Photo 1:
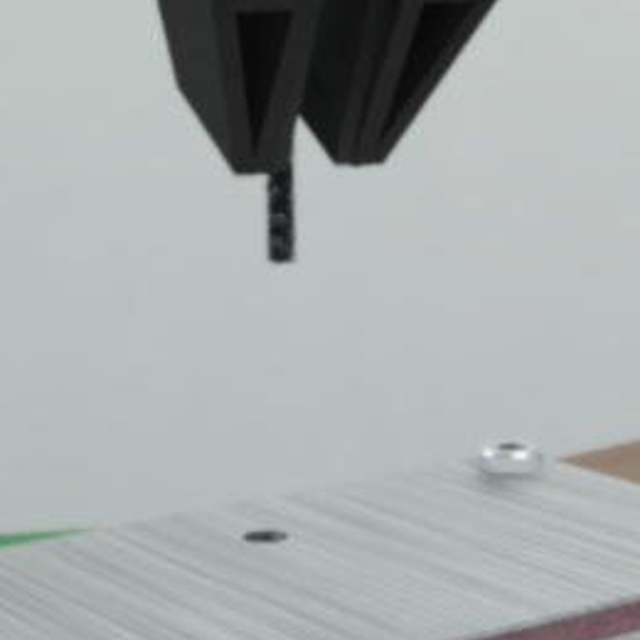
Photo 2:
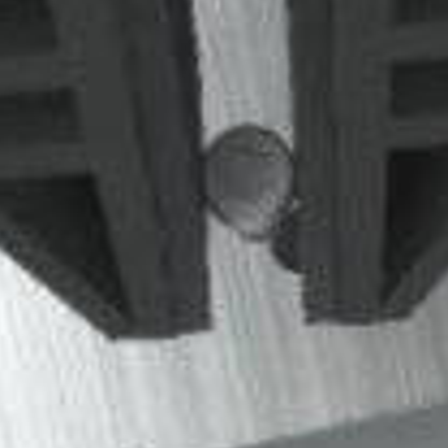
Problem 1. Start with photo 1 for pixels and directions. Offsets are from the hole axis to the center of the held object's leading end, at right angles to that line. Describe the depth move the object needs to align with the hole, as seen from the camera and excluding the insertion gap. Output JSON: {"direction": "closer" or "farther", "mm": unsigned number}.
{"direction": "closer", "mm": 1.7}
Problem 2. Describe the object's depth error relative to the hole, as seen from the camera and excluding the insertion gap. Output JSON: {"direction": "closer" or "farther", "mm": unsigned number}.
{"direction": "farther", "mm": 1.7}
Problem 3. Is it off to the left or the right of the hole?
right
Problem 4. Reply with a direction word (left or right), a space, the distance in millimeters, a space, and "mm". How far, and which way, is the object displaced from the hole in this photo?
right 2.1 mm
